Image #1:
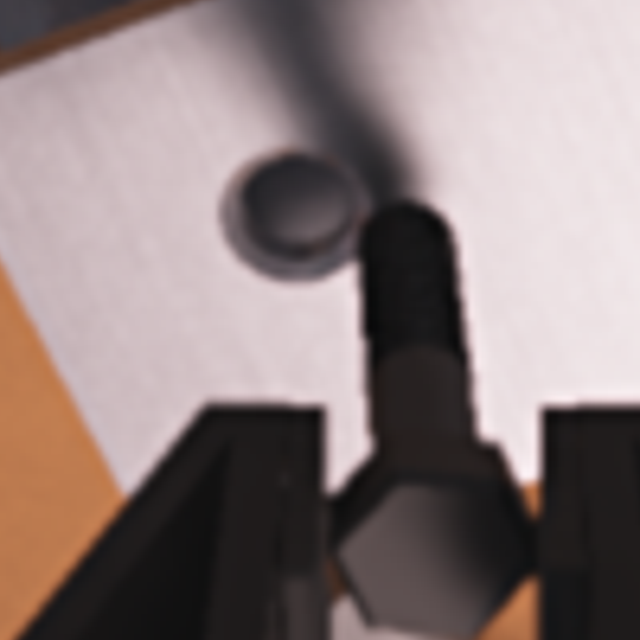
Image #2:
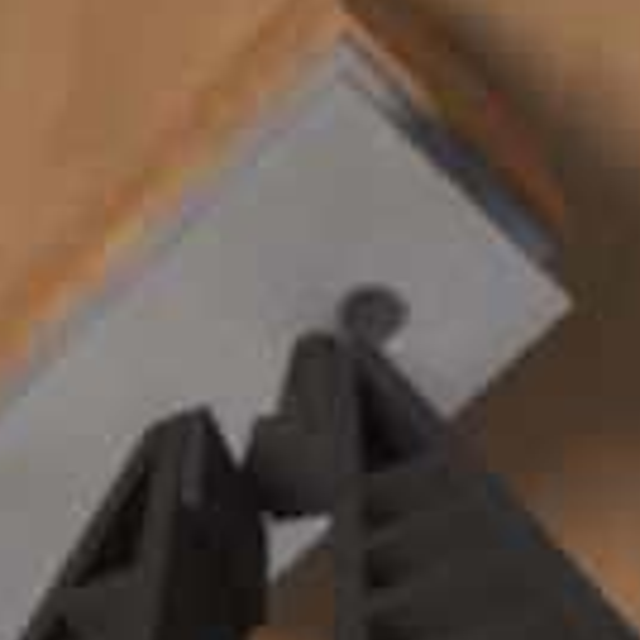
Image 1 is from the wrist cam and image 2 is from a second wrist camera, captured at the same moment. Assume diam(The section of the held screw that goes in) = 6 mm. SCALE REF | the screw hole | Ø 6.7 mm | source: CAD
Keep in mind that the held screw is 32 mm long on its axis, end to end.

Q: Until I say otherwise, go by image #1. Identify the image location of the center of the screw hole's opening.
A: (295,216)
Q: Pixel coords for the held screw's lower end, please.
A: (406,244)
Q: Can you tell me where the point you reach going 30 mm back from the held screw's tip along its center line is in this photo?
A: (433,538)
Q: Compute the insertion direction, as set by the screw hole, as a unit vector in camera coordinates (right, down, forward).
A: [-0.04, -0.51, 0.86]
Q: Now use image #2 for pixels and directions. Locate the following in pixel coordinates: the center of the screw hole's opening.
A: (372,321)
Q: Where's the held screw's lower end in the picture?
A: (318,356)
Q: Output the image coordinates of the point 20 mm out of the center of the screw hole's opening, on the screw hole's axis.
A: (375,390)
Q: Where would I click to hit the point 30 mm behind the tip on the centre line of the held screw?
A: (293,467)
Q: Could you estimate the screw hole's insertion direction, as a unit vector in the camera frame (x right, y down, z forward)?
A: [-0.01, -0.39, 0.92]
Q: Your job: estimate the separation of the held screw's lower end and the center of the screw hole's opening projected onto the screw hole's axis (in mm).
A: 3.7 mm
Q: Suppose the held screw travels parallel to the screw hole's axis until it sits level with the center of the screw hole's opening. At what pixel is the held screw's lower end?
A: (319,343)
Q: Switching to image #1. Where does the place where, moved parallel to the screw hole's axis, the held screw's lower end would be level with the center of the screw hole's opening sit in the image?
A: (406,215)
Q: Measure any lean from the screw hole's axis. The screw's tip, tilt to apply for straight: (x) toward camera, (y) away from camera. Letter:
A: y
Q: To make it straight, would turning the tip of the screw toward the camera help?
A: No
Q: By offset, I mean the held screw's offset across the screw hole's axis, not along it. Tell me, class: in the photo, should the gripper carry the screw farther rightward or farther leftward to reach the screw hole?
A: It should carry it farther leftward.
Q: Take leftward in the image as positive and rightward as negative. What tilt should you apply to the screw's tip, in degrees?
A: -3°
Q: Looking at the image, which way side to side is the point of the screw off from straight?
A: Left
